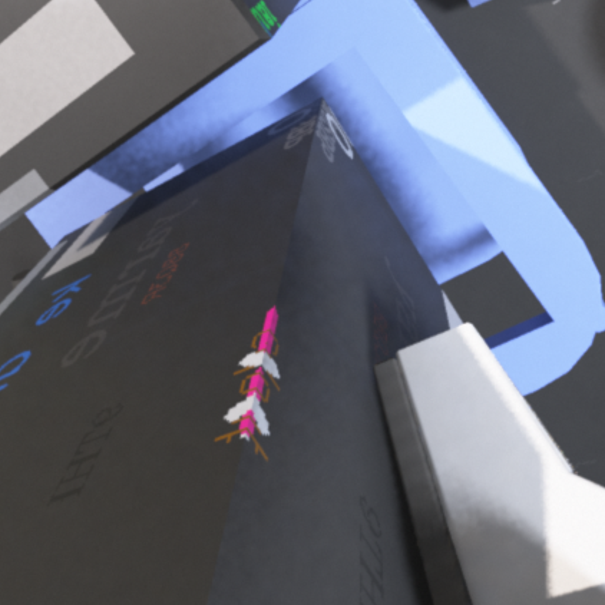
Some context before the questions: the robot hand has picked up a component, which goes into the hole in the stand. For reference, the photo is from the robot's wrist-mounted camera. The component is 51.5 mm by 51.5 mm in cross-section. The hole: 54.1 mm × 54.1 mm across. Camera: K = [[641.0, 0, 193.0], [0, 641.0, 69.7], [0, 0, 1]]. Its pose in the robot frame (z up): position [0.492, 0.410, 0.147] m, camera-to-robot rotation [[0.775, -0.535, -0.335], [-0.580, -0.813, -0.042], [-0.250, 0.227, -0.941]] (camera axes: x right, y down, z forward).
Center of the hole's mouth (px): (312, 263)
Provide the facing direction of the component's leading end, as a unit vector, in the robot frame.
[0.00, 0.00, -1.00]
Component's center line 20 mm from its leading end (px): (246, 384)
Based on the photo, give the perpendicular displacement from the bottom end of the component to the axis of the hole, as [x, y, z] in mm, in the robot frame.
[7.7, -1.0, 0.0]
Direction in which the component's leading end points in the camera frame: [0.25, -0.23, 0.94]
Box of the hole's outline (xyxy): [104, 46, 554, 443]
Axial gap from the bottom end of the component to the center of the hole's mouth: 7.0 mm
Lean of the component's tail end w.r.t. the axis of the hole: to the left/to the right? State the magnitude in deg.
0°
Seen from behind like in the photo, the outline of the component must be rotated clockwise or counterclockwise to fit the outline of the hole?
counterclockwise
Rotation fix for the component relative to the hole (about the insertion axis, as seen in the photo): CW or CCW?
CCW
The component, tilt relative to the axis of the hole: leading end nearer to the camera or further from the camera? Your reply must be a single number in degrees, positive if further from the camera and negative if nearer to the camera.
0
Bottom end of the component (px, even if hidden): (267, 300)
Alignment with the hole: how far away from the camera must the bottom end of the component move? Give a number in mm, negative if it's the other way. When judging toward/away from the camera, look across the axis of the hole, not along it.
-4.7
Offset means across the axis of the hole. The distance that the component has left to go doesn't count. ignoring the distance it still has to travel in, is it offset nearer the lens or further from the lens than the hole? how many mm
further from the lens, 4.7 mm
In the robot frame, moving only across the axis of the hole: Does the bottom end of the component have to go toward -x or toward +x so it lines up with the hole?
+x
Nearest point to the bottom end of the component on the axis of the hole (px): (309, 285)
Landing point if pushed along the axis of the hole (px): (273, 277)
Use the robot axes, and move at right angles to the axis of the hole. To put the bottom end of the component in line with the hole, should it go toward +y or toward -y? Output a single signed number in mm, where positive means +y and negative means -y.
-1.0
